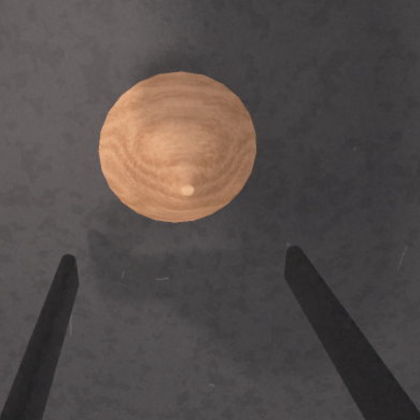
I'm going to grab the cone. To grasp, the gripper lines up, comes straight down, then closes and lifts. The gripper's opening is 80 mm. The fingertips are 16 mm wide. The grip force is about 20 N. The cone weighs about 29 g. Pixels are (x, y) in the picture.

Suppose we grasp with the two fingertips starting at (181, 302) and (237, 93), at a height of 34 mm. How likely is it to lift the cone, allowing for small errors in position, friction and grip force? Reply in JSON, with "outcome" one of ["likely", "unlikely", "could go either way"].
{"outcome": "unlikely"}
